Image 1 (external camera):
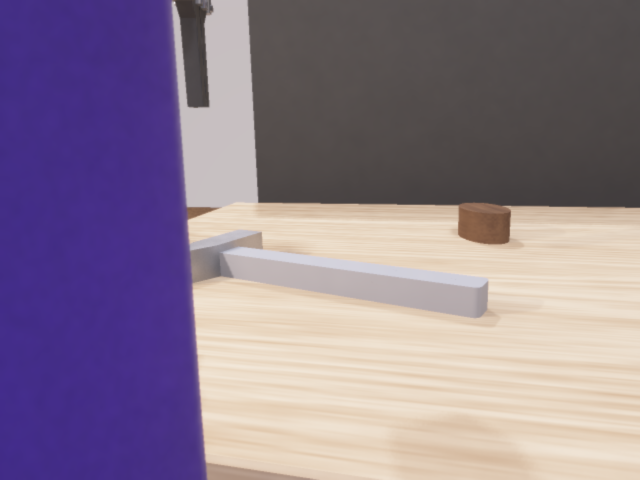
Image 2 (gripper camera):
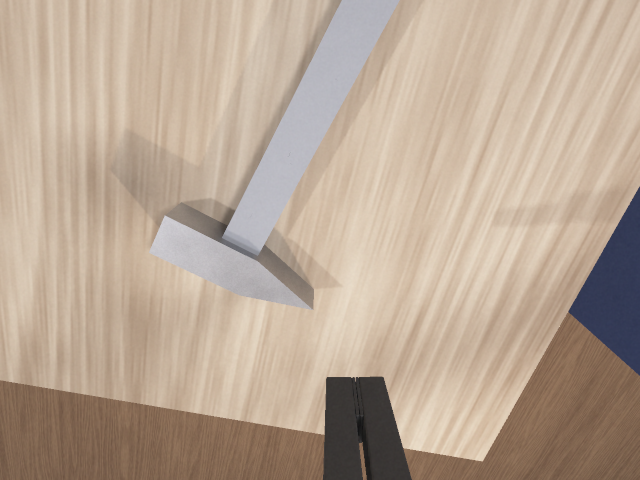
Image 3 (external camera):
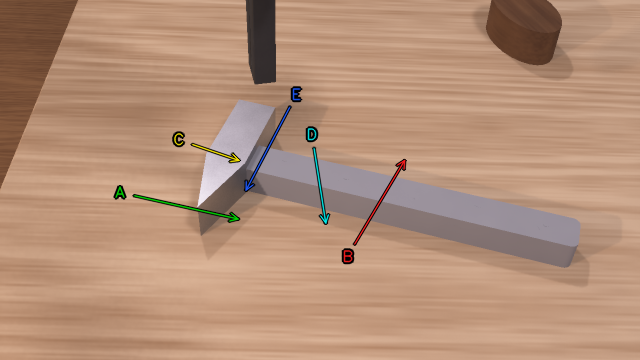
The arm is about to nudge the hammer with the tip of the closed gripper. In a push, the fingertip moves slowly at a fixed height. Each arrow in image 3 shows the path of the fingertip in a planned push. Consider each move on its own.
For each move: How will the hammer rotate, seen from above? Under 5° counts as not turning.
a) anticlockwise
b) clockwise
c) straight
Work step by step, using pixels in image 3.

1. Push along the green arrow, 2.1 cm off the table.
Center of mass: (255, 162)
Path: (134, 195) to (237, 218)
Looking along the push, its line passes 5.6 cm right of the center of mass.
Pushing on the right turns it counterclockwise.
Answer: a

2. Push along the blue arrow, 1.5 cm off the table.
Center of mass: (255, 162)
Path: (289, 106) to (246, 189)
Looking along the push, its line passes 0.4 cm left of the center of mass.
The fingertip meets that side 89° from head-on, so it slides along it, and the force ends up left of the center of mass.
That turns it clockwise.
Answer: b

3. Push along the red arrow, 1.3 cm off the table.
Center of mass: (255, 162)
Path: (354, 244) to (404, 160)
Looking along the push, its line passes 8.3 cm right of the center of mass.
Pushing on the right turns it counterclockwise.
Answer: a
